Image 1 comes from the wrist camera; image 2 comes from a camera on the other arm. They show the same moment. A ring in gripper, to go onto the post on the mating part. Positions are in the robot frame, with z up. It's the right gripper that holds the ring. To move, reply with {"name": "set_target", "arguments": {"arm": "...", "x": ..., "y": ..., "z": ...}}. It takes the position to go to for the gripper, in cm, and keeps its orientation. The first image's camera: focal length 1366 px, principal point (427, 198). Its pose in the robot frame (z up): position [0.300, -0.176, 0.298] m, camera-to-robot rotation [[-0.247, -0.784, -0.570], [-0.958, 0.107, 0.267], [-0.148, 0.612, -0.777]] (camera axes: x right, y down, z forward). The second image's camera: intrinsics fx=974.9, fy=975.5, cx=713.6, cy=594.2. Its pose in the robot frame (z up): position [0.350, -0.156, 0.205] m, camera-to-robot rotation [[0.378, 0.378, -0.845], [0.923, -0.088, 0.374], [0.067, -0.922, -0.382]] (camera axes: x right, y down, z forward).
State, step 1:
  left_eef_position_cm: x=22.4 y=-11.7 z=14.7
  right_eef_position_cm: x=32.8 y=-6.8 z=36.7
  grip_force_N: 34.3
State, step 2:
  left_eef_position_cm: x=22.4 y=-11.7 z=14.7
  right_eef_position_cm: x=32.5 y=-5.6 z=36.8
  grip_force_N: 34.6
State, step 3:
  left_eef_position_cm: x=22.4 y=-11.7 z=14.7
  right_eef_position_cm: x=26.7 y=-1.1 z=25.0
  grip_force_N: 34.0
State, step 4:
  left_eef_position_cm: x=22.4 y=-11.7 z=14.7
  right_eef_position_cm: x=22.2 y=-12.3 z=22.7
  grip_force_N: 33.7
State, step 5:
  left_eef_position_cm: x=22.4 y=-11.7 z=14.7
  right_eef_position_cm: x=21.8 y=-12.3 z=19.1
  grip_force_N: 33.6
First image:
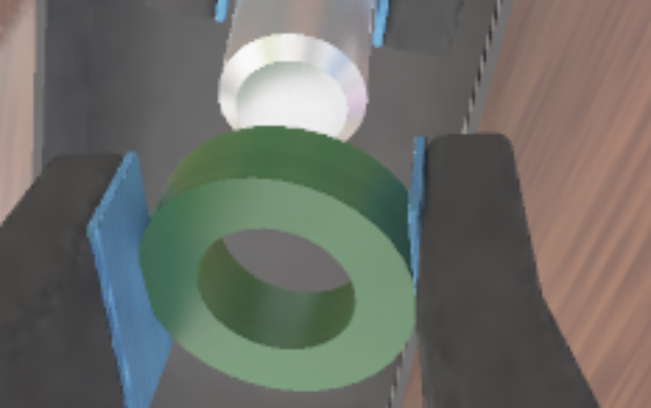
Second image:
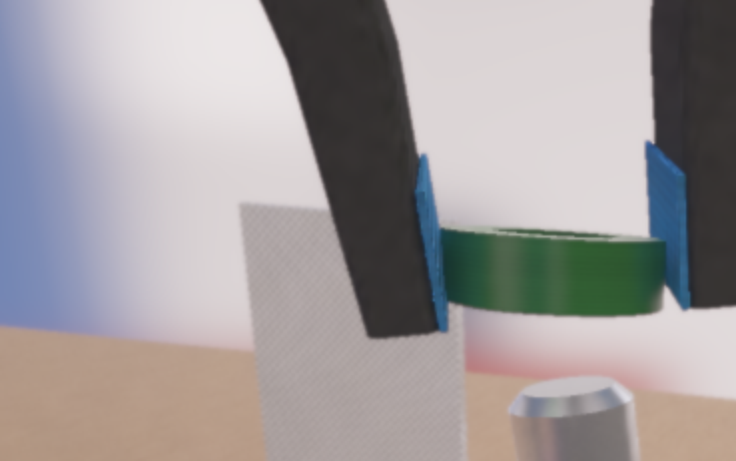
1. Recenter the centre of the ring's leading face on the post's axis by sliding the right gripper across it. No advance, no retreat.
{"name": "set_target", "arguments": {"arm": "right", "x": 22.8, "y": -12.5, "z": 19.1}}
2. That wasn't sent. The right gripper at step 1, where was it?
x=32.8 y=-6.8 z=36.7
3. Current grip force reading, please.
33.6 N
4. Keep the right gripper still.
{"name": "set_target", "arguments": {"arm": "right", "x": 21.8, "y": -12.3, "z": 19.1}}
